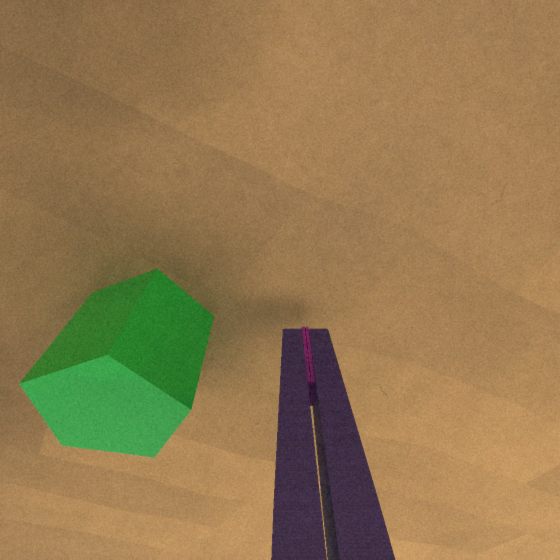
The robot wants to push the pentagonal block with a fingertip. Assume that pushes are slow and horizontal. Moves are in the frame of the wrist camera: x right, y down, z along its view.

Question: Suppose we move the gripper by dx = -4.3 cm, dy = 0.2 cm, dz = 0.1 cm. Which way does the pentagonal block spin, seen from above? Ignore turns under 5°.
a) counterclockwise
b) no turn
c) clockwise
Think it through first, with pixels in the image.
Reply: The push goes from (304, 337) to (186, 344).
In the image, it goes mostly left.
The center of mass is at (134, 359). Projected to the push's height, it's at (140, 347).
The push's line passes through the center of mass.
Pushing left, through the center of mass, slides it with almost no turn.
Answer: b
